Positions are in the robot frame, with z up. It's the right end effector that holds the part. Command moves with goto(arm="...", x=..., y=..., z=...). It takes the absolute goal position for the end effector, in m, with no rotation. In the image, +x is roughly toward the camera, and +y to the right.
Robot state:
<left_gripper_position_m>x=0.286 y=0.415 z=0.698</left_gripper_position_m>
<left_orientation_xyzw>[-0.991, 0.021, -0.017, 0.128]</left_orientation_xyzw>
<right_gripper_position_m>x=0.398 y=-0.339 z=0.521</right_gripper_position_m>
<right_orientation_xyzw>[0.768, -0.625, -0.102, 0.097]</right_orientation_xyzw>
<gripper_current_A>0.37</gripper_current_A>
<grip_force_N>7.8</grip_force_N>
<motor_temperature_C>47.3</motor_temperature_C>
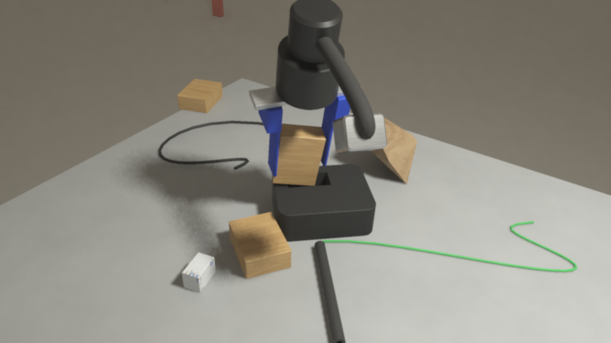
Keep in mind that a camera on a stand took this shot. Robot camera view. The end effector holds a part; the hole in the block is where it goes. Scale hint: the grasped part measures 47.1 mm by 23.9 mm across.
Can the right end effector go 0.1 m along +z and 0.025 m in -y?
goto(arm="right", x=0.398, y=-0.364, z=0.621)
